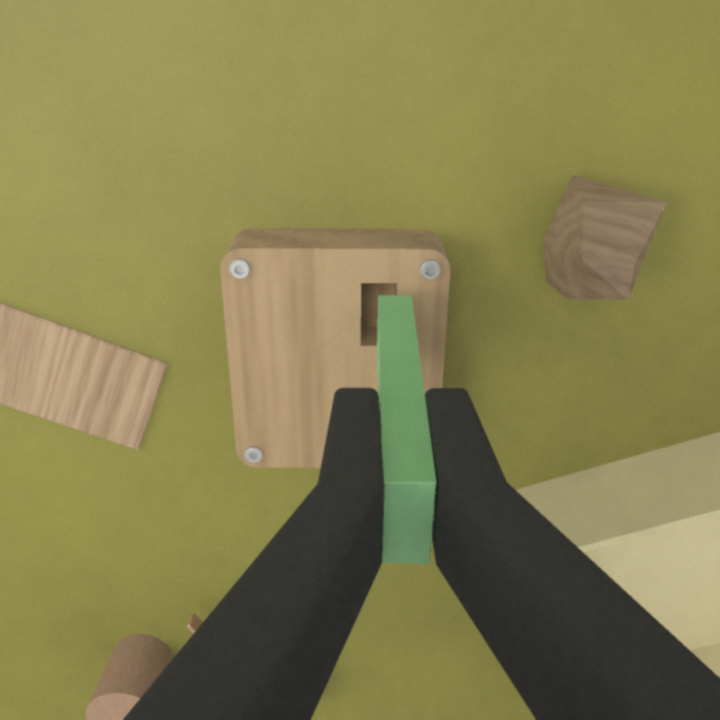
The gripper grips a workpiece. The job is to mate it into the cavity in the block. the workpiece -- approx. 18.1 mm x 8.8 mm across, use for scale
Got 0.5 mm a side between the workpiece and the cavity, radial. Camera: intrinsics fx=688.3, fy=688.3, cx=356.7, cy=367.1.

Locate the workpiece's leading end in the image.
[393, 326]
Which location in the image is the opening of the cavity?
[378, 315]
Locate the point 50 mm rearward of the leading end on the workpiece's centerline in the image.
[400, 429]
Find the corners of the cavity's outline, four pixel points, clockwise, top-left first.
[361, 282], [397, 283], [395, 346], [360, 346]
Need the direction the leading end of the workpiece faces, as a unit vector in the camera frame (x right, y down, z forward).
[0.02, -0.48, 0.88]
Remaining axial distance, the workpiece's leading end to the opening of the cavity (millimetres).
7.1 mm
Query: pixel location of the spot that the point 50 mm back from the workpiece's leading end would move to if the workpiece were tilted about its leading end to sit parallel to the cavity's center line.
[405, 424]
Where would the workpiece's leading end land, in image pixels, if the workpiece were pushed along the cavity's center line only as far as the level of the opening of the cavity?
[392, 315]
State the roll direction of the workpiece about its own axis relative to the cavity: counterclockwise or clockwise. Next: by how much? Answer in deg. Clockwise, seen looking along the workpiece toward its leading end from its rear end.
0 degrees
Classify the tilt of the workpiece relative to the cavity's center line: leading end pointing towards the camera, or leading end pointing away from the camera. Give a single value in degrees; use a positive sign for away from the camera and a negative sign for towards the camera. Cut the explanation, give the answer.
-1
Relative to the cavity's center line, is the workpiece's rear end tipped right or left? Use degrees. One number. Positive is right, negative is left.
-1
